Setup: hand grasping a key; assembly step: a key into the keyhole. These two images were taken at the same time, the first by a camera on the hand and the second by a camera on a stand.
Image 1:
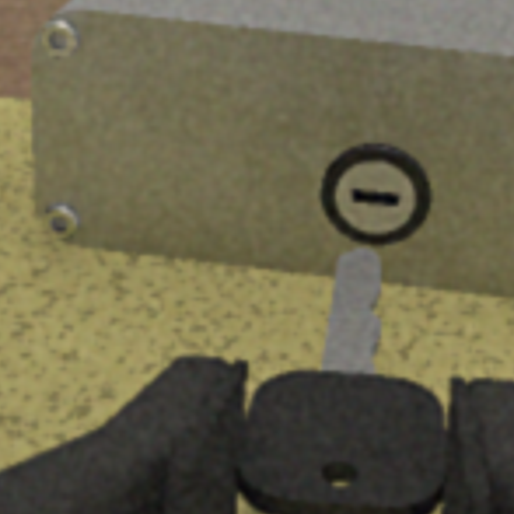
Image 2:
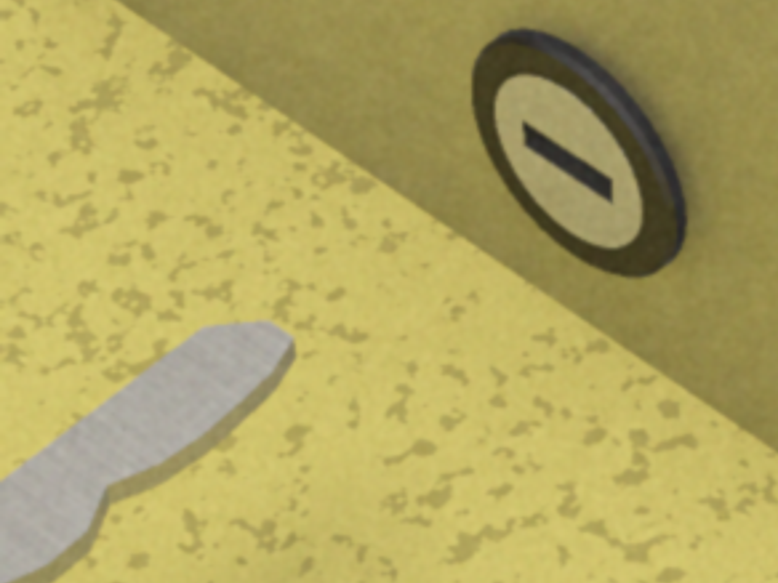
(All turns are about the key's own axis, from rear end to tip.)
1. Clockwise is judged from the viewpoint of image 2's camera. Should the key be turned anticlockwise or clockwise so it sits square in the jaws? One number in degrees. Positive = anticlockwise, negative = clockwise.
0
